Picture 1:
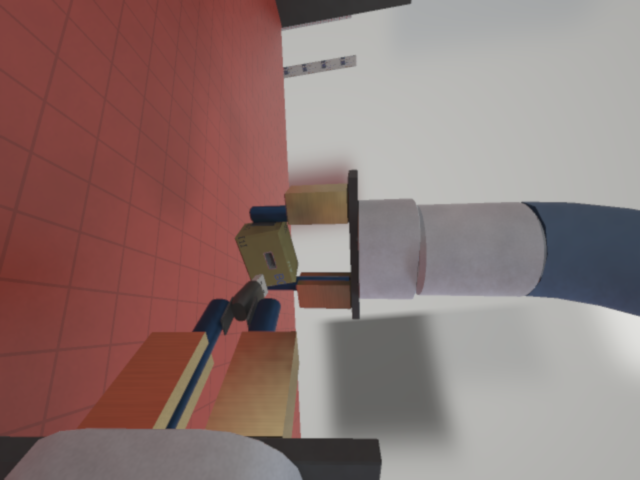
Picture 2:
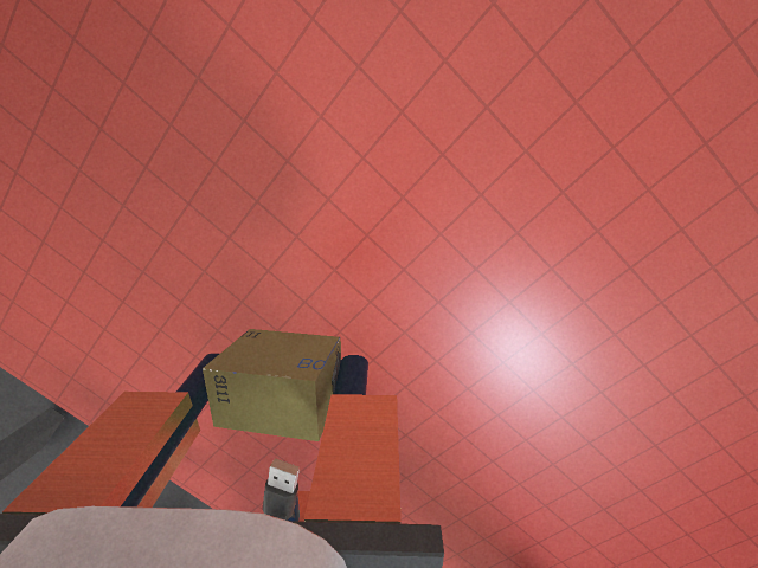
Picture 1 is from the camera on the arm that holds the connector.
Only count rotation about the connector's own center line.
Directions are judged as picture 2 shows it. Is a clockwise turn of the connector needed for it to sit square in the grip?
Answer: No
